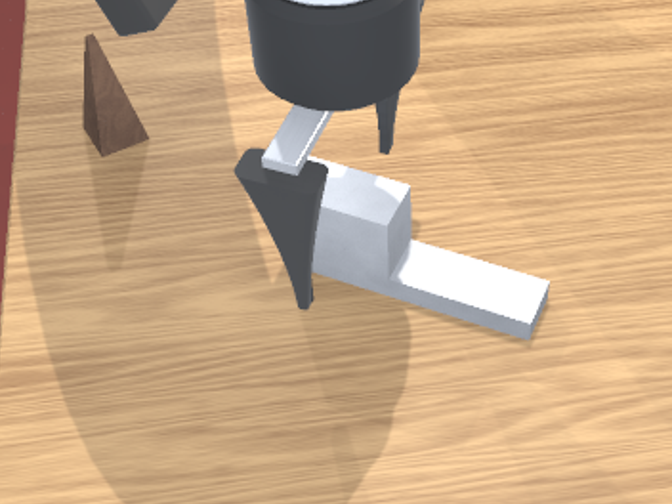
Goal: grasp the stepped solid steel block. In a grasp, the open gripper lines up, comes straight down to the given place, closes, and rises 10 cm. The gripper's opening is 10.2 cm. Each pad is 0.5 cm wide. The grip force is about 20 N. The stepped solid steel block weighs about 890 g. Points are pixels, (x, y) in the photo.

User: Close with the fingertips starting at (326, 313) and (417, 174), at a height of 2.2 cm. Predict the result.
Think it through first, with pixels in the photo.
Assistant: Way in: clear.
The fingers overlap it by 3.0 cm from their tips.
Width at the pads: 2.8 cm
Once gripped, the pads press on it head-on.
Weight: about 890 g
Center of mass: (375, 240), 0.1 cm horizontally from the middle of where it's gripped
The pads can hold that.
Answer: It's held firmly, and lifts cleanly.
